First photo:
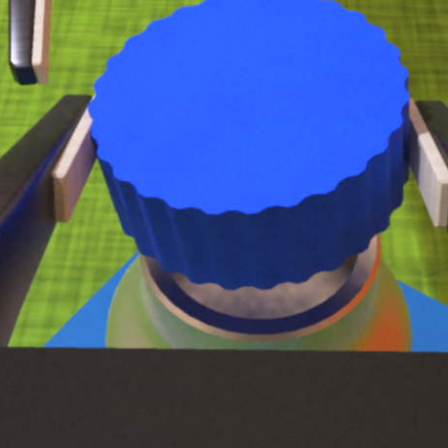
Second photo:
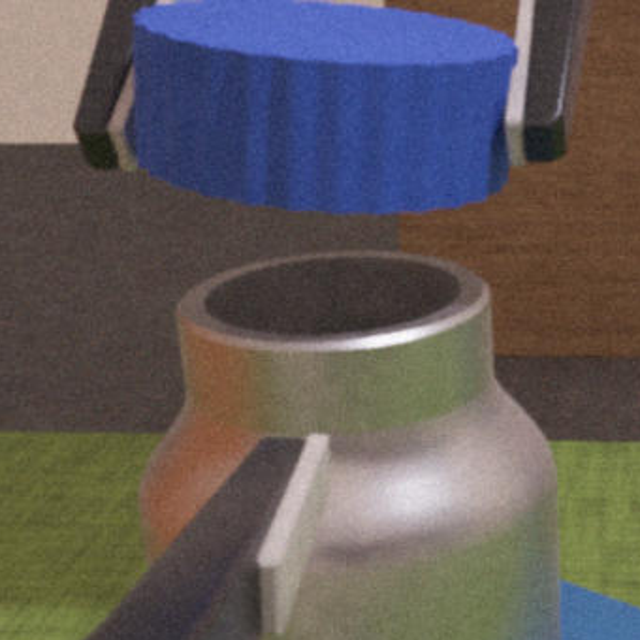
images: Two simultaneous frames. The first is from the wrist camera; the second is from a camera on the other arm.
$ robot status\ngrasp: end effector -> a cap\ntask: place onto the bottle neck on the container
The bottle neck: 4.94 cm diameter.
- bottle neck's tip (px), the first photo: (260, 235)
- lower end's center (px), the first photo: (259, 167)
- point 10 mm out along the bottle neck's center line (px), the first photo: (260, 203)
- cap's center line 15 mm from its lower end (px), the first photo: (250, 110)
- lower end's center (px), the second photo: (324, 164)
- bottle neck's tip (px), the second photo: (333, 292)
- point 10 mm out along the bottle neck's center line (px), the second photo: (328, 230)
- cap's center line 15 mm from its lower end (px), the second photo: (328, 63)
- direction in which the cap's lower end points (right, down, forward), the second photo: [-0.09, 0.90, 0.43]
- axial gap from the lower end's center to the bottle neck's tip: 20 mm
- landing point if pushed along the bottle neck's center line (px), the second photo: (335, 292)
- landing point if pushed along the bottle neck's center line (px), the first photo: (258, 236)
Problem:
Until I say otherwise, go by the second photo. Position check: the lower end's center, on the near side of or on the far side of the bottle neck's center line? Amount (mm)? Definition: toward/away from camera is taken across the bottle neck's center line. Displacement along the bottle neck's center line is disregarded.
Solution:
0 mm
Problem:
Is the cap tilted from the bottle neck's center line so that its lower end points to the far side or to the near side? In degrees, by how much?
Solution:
1° to the far side
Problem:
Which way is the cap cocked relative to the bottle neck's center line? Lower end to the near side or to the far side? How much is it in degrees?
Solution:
1° to the far side
